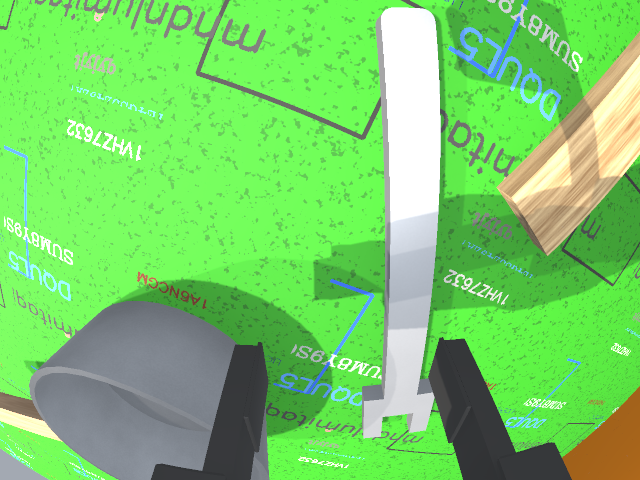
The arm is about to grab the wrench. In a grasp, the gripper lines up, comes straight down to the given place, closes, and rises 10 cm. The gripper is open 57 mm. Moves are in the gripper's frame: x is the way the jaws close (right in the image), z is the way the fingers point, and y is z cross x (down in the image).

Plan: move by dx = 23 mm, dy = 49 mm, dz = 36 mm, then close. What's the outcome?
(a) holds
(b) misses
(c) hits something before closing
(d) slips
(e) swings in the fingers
a

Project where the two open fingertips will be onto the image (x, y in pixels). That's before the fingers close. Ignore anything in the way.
(330, 375) and (438, 369)

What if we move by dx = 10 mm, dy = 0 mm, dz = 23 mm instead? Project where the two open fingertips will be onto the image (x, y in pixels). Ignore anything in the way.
(299, 319) and (441, 314)

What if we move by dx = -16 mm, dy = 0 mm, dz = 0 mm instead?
(219, 360) and (388, 361)
